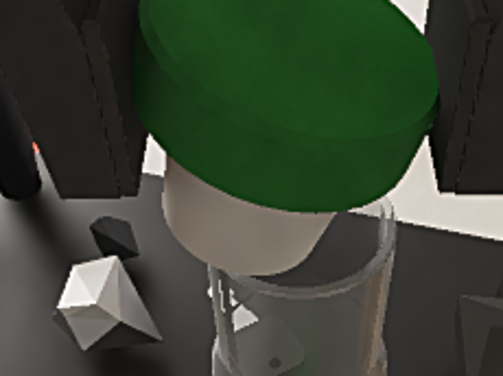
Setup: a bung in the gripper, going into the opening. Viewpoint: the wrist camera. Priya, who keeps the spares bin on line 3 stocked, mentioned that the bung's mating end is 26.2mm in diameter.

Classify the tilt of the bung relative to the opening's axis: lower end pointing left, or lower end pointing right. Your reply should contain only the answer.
left
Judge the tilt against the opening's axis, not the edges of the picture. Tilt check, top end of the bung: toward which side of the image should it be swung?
Left
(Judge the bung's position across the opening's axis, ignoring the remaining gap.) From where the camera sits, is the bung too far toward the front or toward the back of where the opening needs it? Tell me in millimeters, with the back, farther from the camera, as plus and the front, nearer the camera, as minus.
-3.8 mm
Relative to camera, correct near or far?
Far
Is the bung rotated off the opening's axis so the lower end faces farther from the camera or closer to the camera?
farther
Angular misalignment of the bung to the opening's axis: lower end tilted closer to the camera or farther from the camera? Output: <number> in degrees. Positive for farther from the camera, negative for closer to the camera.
2
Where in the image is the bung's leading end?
(241, 213)
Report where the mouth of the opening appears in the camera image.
(300, 220)
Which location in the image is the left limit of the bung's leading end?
(163, 200)
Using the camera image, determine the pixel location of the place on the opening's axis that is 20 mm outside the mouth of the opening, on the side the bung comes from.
(300, 115)
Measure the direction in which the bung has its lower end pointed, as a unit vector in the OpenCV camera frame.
[-0.28, 0.56, 0.78]
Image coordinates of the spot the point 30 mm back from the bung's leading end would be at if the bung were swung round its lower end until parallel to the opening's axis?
(226, 26)
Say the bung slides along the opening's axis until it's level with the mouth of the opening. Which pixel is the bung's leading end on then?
(244, 240)
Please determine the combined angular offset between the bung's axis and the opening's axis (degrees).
16 degrees
